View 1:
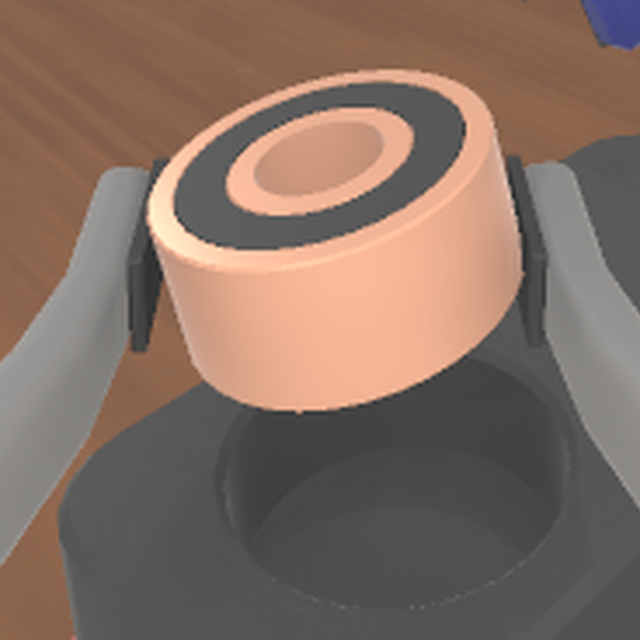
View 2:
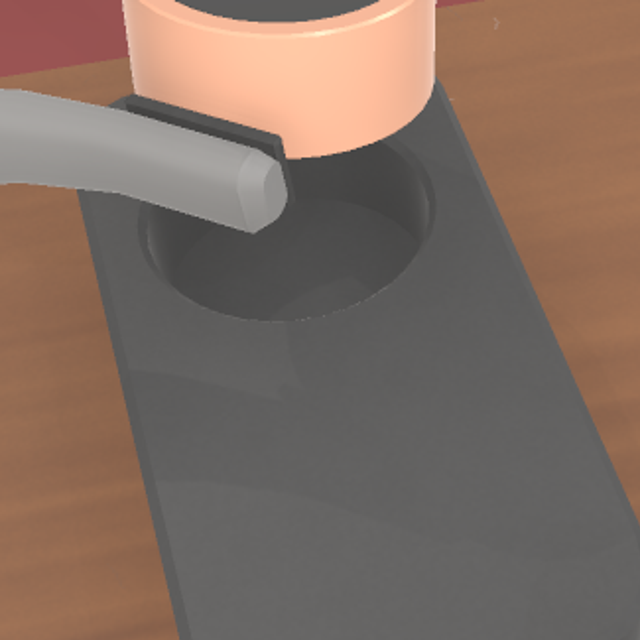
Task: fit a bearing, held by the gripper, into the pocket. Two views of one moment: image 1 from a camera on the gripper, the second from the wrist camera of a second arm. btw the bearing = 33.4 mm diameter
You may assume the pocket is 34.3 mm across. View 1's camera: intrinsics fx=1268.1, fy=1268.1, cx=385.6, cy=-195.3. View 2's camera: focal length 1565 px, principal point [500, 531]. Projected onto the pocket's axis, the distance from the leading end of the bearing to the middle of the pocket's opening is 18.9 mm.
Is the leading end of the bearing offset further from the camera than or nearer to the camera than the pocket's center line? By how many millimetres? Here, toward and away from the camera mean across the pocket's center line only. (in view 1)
1 mm further
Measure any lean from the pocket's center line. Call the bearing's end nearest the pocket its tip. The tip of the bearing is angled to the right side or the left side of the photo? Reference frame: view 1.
It is angled to the right side.
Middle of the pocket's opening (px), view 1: [395, 453]
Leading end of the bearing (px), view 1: [355, 283]
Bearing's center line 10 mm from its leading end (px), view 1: [329, 194]
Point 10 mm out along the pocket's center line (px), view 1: [388, 367]
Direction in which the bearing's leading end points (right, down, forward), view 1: [0.24, 0.94, 0.24]
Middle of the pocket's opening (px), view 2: [287, 211]
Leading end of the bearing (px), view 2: [285, 74]
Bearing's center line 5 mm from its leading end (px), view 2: [282, 33]
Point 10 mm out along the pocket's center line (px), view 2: [276, 147]
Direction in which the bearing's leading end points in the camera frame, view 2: [-0.05, 0.69, 0.73]
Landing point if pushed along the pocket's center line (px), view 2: [304, 199]
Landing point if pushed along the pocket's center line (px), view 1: [370, 448]
